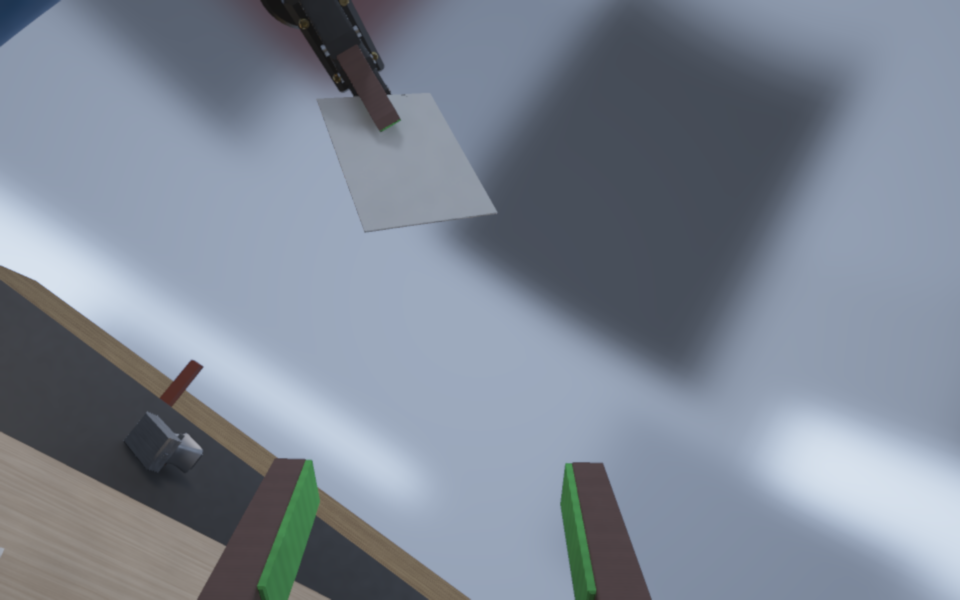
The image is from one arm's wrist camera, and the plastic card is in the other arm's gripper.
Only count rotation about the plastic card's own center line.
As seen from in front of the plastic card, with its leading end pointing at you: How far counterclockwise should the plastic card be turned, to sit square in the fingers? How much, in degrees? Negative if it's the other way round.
28.0
